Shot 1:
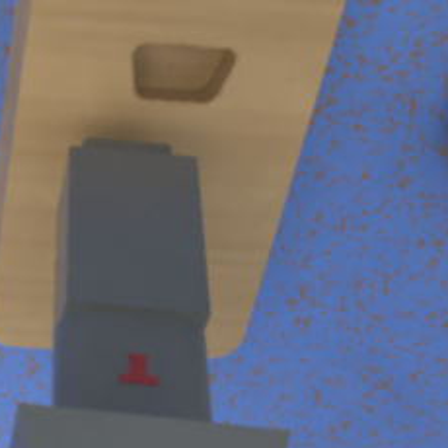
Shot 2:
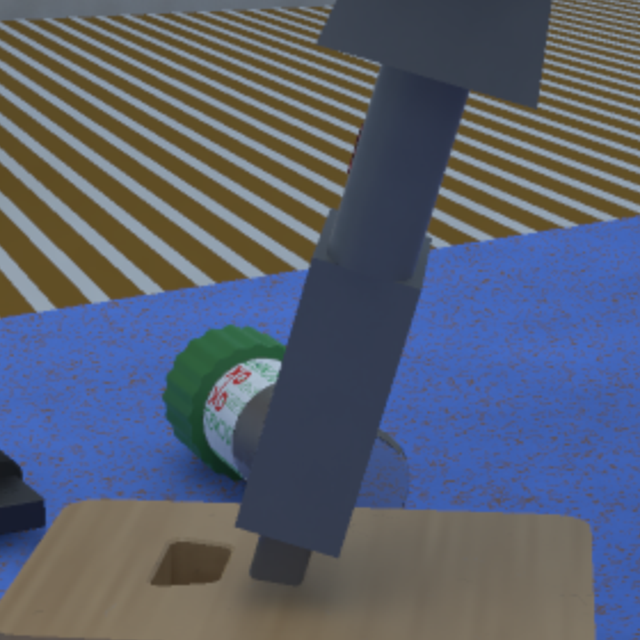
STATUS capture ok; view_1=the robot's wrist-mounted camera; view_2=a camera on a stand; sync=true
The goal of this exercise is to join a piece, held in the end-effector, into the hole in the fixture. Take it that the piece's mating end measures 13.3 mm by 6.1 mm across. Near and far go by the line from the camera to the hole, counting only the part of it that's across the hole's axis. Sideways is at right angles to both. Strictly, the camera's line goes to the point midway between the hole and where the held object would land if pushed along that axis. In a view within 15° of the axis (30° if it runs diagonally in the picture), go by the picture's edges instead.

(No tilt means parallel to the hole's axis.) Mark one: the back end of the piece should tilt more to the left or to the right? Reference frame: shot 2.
left
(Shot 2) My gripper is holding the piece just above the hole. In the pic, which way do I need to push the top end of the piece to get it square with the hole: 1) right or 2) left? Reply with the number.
2
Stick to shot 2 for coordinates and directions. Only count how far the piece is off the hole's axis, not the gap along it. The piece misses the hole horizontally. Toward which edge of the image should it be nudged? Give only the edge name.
left
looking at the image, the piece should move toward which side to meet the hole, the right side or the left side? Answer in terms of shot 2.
the left side
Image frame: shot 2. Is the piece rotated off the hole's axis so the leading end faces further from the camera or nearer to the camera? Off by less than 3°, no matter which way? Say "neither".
further
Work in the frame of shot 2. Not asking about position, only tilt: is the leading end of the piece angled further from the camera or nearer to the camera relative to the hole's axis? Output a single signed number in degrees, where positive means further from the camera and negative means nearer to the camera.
7
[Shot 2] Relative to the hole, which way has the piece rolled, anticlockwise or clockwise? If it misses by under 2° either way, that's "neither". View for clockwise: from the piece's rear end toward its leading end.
neither
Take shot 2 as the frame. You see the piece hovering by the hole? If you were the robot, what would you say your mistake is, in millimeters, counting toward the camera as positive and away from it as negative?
+8.4 mm
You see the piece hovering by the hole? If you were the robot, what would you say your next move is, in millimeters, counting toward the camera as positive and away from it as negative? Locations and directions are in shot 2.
-8.4 mm
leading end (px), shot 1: (123, 156)
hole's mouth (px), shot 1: (181, 75)
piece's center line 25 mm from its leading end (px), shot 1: (126, 269)
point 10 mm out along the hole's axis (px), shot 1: (195, 96)
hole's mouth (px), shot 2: (192, 561)
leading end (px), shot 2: (280, 559)
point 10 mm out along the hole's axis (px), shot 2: (191, 480)
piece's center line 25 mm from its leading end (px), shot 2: (340, 362)
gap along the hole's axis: 0.0032 m
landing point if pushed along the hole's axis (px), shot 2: (281, 586)
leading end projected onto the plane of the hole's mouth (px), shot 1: (120, 149)
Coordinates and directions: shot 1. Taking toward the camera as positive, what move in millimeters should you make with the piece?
4.6 mm
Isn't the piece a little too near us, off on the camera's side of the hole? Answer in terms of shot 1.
No
